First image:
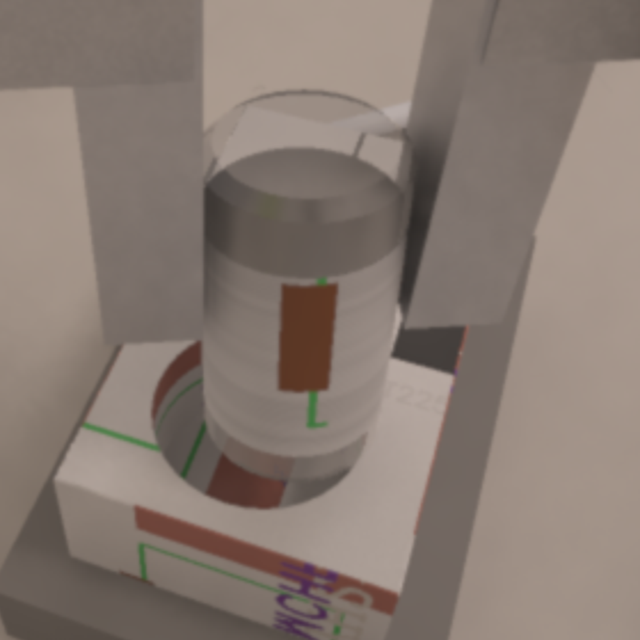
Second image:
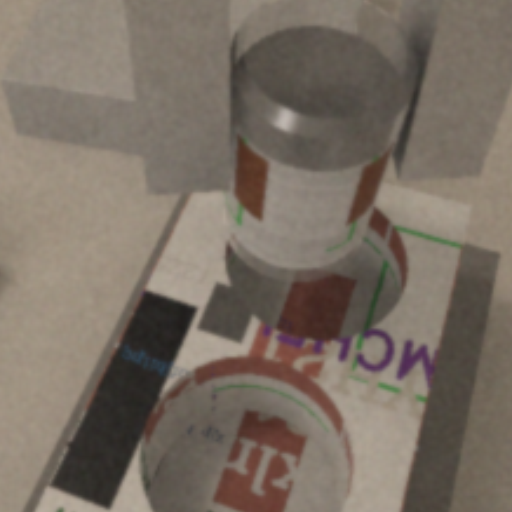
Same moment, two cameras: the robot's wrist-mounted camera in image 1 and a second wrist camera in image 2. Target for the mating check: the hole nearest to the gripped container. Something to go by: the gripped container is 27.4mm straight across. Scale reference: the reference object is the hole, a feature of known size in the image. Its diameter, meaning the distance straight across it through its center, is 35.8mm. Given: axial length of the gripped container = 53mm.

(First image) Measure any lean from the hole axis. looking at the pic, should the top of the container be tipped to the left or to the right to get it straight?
right
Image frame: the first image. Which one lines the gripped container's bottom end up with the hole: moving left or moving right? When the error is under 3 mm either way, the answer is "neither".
left
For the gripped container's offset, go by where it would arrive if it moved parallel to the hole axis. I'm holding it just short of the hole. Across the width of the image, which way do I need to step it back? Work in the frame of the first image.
To the left.
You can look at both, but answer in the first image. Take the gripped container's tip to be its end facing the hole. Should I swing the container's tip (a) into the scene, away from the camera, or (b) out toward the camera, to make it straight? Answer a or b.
a
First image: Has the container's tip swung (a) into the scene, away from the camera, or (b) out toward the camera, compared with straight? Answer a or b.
b
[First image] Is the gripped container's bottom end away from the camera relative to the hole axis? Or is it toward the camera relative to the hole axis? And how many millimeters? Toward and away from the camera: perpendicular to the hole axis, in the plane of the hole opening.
4 mm toward
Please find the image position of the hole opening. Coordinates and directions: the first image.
(259, 411)
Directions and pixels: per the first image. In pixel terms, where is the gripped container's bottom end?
(291, 418)
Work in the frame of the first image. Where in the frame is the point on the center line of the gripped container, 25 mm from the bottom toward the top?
(297, 304)
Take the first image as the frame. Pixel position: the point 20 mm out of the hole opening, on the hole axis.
(265, 338)
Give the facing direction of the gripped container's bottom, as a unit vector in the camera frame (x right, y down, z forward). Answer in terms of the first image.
[0.03, 0.73, 0.68]
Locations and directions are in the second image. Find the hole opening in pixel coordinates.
(316, 257)
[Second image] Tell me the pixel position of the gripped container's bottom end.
(292, 221)
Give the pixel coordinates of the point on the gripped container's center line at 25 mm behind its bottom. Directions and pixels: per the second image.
(305, 154)
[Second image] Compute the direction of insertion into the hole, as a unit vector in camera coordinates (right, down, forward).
[0.01, 0.63, 0.77]
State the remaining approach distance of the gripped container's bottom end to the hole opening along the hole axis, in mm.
5 mm
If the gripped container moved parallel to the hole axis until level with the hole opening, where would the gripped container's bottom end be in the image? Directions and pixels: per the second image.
(291, 236)
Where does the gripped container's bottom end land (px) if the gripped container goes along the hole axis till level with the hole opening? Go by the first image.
(289, 436)
